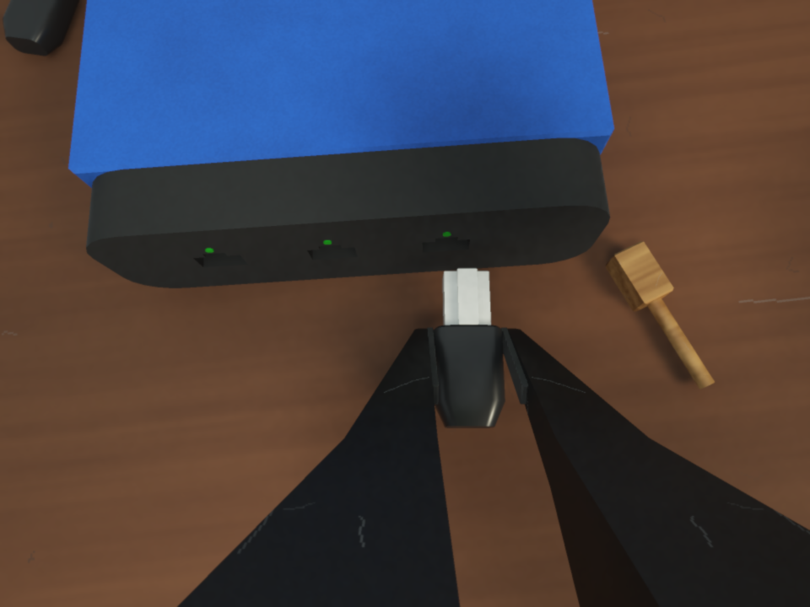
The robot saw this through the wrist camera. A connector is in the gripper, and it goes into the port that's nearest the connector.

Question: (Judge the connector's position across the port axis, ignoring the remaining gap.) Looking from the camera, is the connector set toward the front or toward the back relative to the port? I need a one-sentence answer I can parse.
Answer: It is set toward the back.
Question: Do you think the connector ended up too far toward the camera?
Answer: No
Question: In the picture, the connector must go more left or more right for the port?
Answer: More left
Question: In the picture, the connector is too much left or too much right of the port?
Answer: Too much right
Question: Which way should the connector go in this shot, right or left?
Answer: It should go left.
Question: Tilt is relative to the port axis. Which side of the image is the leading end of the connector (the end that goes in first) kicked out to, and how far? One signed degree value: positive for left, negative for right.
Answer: -3°
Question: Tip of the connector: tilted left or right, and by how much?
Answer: Right by 3°
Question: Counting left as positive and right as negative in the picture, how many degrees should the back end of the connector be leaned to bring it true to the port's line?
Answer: -3°
